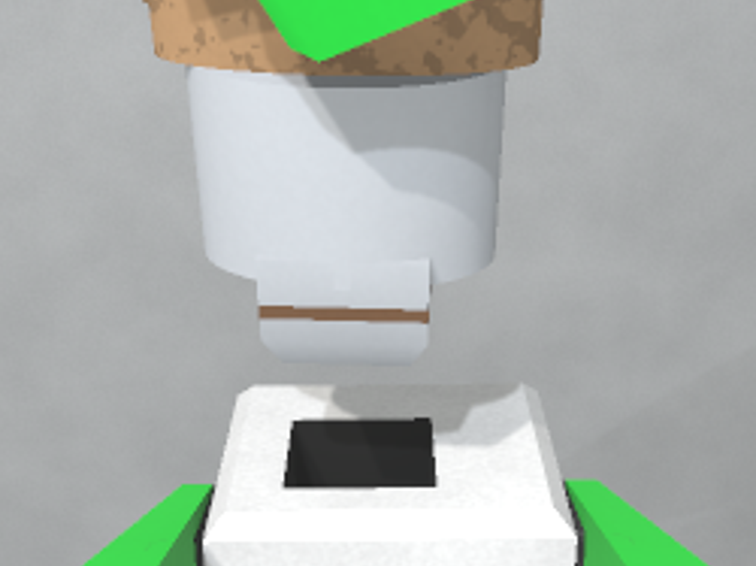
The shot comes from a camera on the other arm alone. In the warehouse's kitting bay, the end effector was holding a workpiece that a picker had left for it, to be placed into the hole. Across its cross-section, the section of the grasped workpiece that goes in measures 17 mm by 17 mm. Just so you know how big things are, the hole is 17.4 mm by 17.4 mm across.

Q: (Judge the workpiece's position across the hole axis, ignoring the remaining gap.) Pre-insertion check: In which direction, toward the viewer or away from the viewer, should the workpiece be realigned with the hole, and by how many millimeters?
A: Away from the viewer, 3 mm
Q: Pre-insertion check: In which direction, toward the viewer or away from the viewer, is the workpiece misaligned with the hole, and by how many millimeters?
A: Toward the viewer, 3 mm
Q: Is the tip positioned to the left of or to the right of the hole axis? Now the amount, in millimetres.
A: 1 mm left
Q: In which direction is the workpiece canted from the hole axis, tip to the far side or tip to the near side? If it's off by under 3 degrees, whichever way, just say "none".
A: Far side
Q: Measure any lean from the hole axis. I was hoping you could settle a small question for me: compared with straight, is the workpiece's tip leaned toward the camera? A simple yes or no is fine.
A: No
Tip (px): (351, 331)
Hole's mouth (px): (360, 451)
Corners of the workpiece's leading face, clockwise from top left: (297, 300), (414, 303), (409, 366), (283, 362)
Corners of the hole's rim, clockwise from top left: (292, 420), (431, 418), (437, 487), (282, 489)
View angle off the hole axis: 62.0 degrees
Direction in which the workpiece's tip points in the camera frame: [0.00, 0.78, 0.62]
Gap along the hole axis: 17 mm
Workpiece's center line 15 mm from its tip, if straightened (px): (347, 195)
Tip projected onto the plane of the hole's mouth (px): (355, 465)
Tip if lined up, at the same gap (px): (357, 320)
